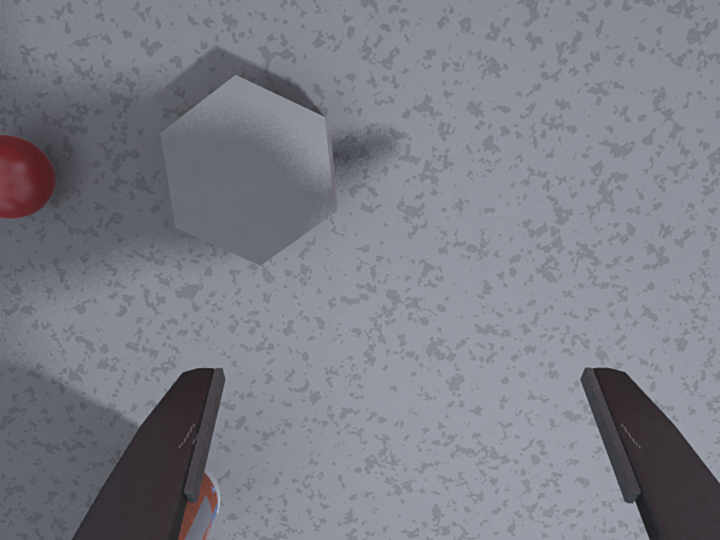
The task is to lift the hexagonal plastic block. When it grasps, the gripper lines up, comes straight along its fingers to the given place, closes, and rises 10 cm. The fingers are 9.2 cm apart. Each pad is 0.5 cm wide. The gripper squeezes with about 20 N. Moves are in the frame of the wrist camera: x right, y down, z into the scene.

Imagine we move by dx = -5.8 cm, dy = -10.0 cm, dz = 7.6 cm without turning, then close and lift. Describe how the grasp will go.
The fingers miss it, and close on air.
